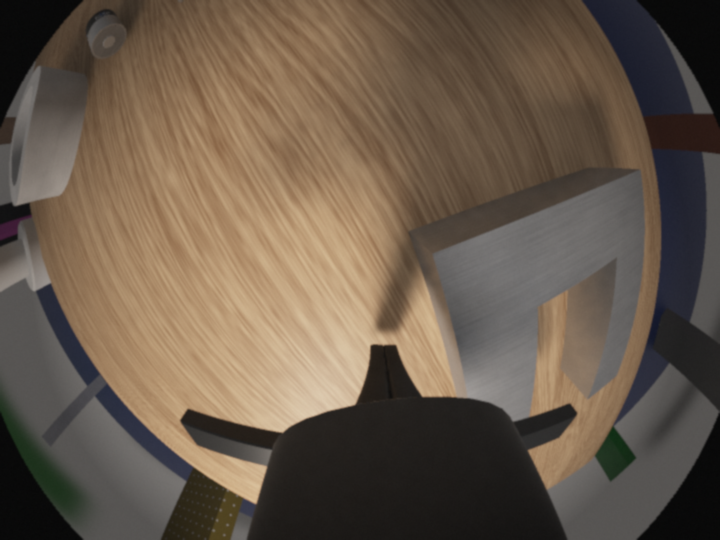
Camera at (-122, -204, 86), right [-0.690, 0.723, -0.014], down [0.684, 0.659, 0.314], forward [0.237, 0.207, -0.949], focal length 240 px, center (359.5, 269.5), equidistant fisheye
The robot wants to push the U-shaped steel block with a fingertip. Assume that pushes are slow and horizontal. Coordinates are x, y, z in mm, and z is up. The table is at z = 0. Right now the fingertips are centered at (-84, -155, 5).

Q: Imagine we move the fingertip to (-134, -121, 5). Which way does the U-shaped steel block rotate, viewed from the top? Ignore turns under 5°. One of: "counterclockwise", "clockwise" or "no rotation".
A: no rotation

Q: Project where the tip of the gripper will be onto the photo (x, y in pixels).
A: (514, 314)

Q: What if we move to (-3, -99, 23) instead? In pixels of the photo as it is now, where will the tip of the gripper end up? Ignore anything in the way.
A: (351, 478)

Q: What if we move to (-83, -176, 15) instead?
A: (343, 333)
